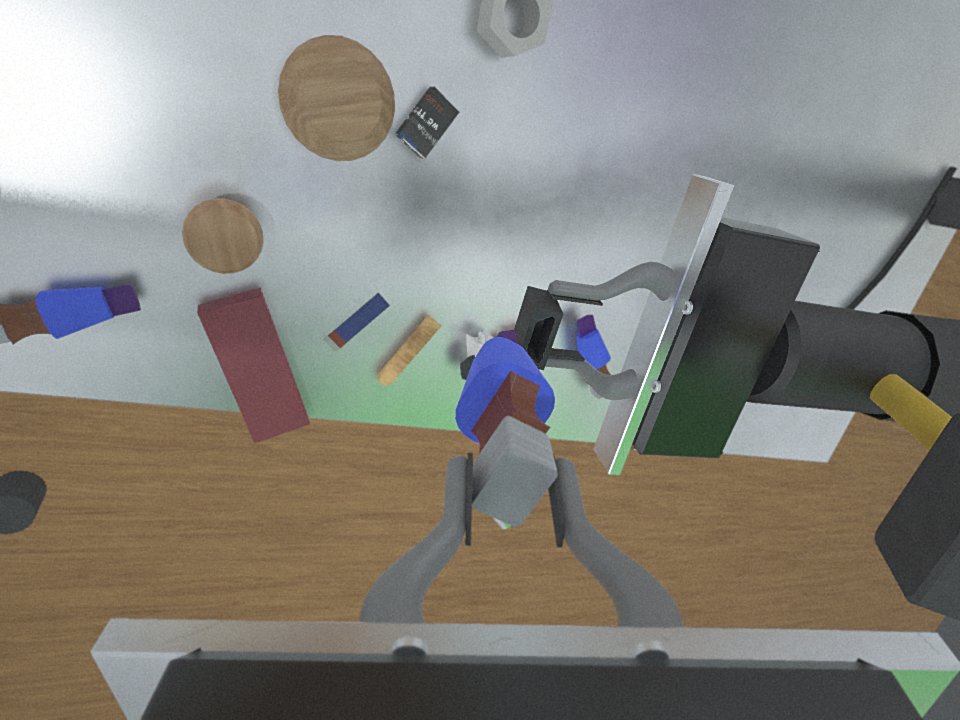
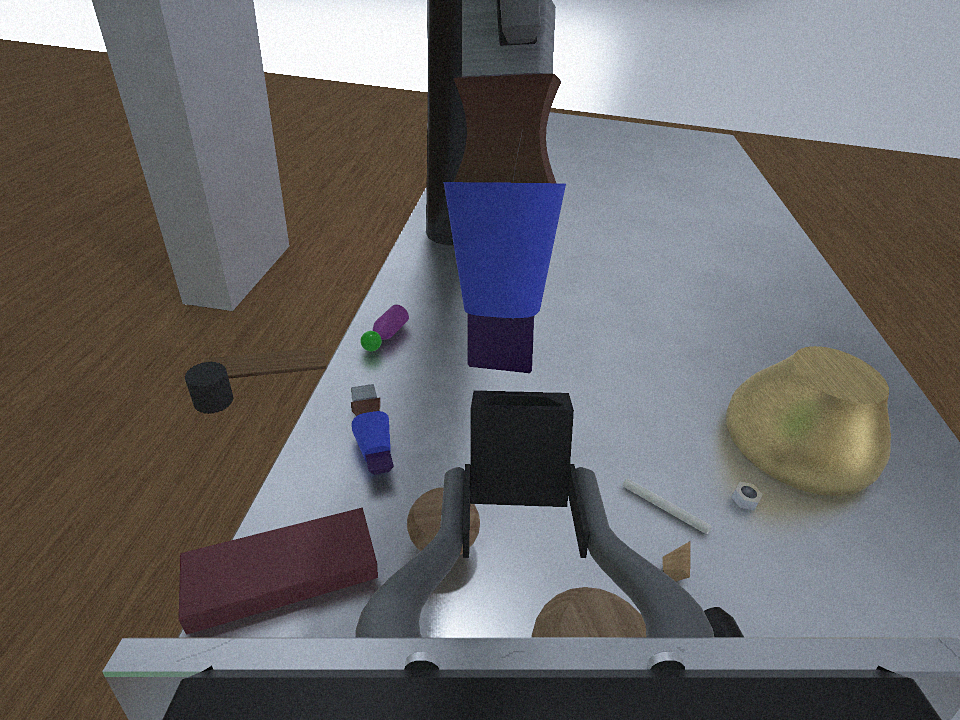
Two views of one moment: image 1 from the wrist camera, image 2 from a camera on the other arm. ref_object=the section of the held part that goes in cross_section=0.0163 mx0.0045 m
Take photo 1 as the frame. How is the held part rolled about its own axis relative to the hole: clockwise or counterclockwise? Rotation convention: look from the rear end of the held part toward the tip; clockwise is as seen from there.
Clockwise
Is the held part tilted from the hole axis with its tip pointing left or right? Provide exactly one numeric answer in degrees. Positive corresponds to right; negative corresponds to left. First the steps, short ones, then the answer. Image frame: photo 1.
Tip at (497, 345)
50 mm back along its center line: (506, 421)
If it were straight, that would be at (507, 422)
The difference has a component of 1.3 px left
At about 3.84 px/mm, that's 1.3 / 3.84 = 0.3 mm
Its rear end leans asin(0.3 / 50) = 0° that way
So: 0
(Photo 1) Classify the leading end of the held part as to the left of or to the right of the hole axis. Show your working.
Tip at (497, 345), hole at (539, 339)
Gap along the axis ≈ 2.9 mm
Pushed straight in, it lands at (497, 342)
Its miss has a component of 41.9 px left
Scale that way ≈ 2.89 px/mm
Offset = 41.9 / 2.89 = 14.5 mm
So: Left
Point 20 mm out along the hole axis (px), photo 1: (547, 364)
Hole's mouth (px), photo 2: (521, 400)
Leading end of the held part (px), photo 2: (501, 367)
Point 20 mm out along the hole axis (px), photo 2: (524, 312)
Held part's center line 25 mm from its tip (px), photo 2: (503, 265)
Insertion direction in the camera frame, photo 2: [-0.01, 0.95, 0.31]
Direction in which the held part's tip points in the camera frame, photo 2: [-0.01, 0.95, 0.30]
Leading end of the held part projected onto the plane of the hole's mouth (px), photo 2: (500, 378)
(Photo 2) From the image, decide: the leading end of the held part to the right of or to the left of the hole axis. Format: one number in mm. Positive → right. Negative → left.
-5.0
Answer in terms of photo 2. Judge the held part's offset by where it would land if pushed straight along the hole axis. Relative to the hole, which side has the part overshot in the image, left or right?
Left
